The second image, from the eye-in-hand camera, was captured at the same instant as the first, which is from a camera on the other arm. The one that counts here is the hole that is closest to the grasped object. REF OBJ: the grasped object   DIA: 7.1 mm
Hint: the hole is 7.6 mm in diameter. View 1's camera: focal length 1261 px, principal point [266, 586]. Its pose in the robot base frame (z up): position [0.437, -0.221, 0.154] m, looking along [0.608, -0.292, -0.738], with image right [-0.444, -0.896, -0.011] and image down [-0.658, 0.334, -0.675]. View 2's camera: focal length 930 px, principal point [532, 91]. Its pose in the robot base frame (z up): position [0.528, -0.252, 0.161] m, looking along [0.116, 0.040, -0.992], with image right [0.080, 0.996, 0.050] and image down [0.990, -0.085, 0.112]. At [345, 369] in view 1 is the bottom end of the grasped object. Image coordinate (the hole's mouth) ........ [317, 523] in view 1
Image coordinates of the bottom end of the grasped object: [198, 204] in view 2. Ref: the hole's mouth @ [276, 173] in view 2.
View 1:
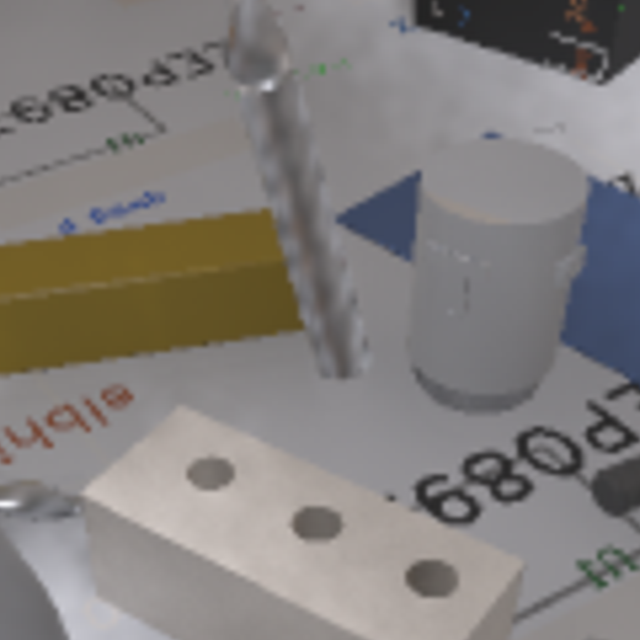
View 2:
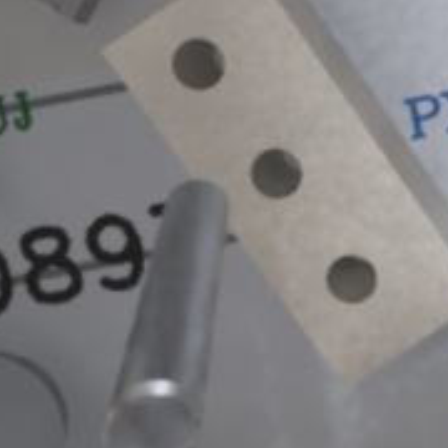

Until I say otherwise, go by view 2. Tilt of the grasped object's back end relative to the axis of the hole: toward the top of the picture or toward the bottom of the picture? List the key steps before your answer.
Leading end at [198, 204]
30 mm back along its center line: [167, 360]
If it were straight, that would be at [89, 287]
The difference has a component of 80.2 px toward the bottom of the picture
At about 11.3 px/mm, that's 80.2 / 11.3 = 7.1 mm
Its back end leans asin(7.1 / 30) = 14° that way, so its leading end points toward the top of the picture
Answer: Down
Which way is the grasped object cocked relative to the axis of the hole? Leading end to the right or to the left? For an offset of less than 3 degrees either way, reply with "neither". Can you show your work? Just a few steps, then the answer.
Leading end at [198, 204]
30 mm back along its center line: [167, 360]
If it were straight, that would be at [89, 287]
The difference has a component of 67.8 px to the right
At about 11.93 px/mm, that's 67.8 / 11.93 = 5.7 mm
Its back end leans asin(5.7 / 30) = 11° that way, so its leading end points to the left
Answer: Left
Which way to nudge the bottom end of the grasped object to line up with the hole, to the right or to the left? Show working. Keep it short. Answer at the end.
Leading end at [198, 204], hole at [276, 173]
Gap along the axis ≈ 29.3 mm
Pushed straight in, it lands at [259, 158]
Its miss has a component of 16.6 px to the left
Scale that way ≈ 6.85 px/mm
Offset = 16.6 / 6.85 = 2.4 mm
Answer: Right
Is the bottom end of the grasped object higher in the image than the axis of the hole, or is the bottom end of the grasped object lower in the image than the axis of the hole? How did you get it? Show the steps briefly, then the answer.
Leading end at [198, 204], hole at [276, 173]
Gap along the axis ≈ 29.3 mm
Pushed straight in, it lands at [259, 158]
Its miss has a component of 15.4 px toward the top of the picture
Scale that way ≈ 6.67 px/mm
Offset = 15.4 / 6.67 = 2.3 mm
Answer: Higher
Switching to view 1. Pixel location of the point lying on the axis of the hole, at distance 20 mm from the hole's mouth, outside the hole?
[319, 418]
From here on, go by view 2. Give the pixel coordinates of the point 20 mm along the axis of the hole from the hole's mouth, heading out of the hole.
[241, 205]
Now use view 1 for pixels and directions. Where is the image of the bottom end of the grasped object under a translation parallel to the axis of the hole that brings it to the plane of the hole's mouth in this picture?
[338, 529]
